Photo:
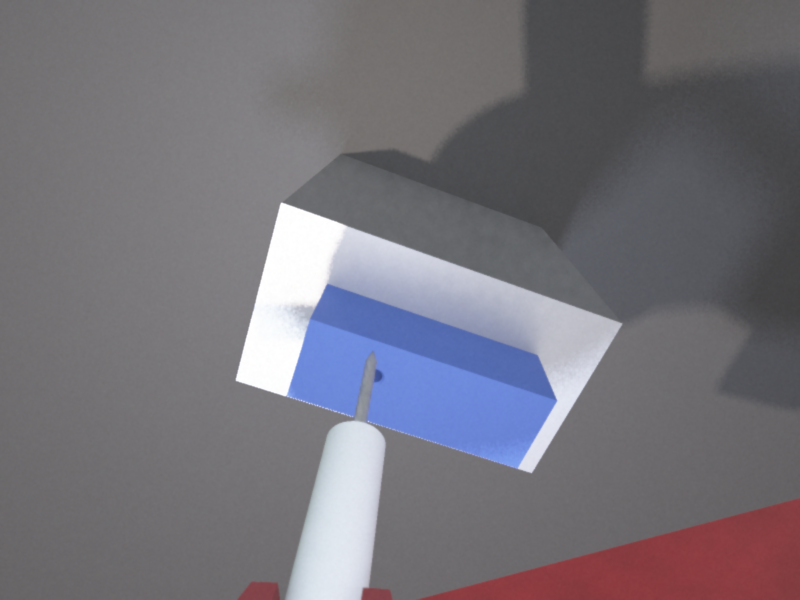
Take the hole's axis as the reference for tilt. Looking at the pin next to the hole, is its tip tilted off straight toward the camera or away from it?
Its tip is tilted off toward the camera.
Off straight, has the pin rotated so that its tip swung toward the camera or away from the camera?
Toward the camera
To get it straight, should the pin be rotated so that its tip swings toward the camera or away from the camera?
Away from the camera
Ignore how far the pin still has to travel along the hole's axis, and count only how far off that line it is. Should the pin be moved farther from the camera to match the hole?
Yes
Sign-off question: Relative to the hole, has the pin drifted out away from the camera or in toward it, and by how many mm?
In toward the camera, 5.7 mm
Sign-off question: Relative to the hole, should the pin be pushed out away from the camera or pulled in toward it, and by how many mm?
Out away from the camera, 5.7 mm
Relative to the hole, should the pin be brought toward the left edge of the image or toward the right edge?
It should be brought toward the right edge.
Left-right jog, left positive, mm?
-1.1 mm
